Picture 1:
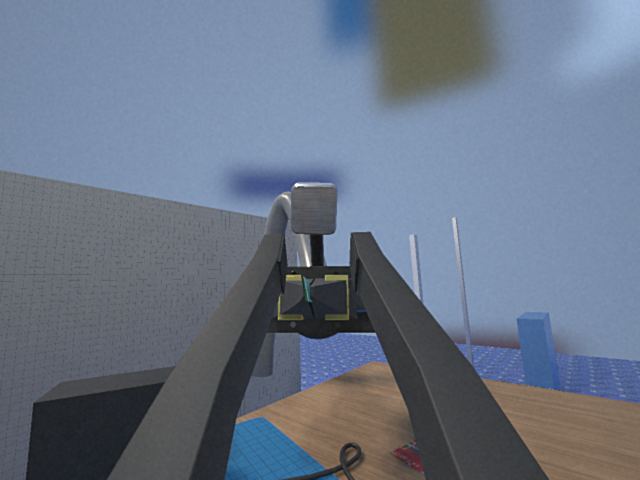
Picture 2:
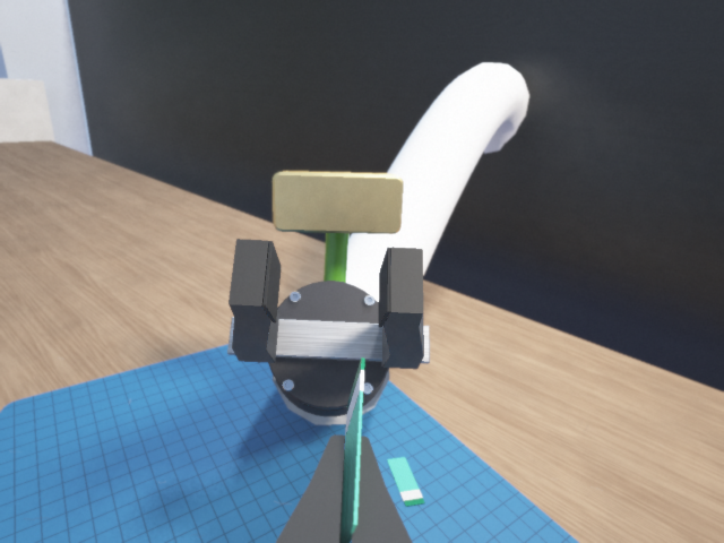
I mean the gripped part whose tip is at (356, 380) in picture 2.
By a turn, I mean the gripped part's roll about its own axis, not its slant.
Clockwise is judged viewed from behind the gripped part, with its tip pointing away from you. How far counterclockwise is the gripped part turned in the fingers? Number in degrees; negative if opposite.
-11

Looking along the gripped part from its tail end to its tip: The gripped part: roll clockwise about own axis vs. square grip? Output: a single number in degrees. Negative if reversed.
11
